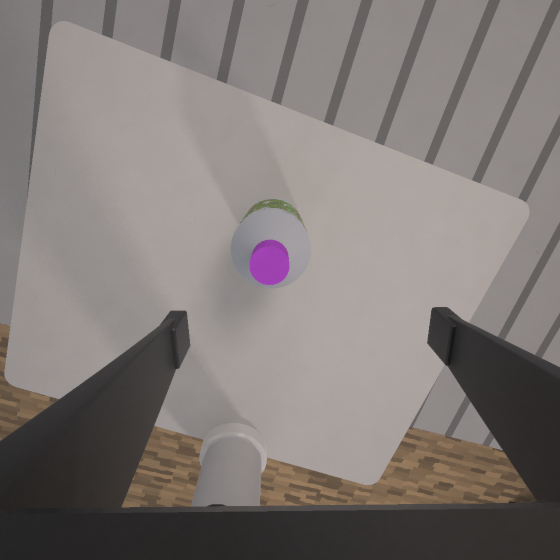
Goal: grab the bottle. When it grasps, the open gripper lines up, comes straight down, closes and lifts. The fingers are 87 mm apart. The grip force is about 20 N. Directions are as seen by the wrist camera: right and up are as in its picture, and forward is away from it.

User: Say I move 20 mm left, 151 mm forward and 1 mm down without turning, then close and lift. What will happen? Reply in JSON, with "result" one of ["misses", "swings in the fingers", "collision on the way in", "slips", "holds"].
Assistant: {"result": "misses"}

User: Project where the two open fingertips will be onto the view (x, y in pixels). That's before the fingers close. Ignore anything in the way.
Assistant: [213, 303] and [323, 302]

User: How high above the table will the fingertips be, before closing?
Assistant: 132 mm

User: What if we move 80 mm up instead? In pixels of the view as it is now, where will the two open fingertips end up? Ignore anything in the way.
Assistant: [189, 109] and [428, 105]

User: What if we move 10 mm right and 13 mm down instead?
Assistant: [216, 363] and [456, 360]

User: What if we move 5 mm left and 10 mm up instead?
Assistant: [176, 301] and [415, 298]

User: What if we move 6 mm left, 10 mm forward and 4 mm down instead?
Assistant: [179, 334] and [402, 331]

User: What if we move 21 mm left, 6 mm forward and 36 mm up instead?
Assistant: [138, 231] and [367, 228]

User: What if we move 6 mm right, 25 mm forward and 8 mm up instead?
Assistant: [216, 302] and [417, 300]

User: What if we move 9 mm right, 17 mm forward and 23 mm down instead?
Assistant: [221, 377] and [433, 375]
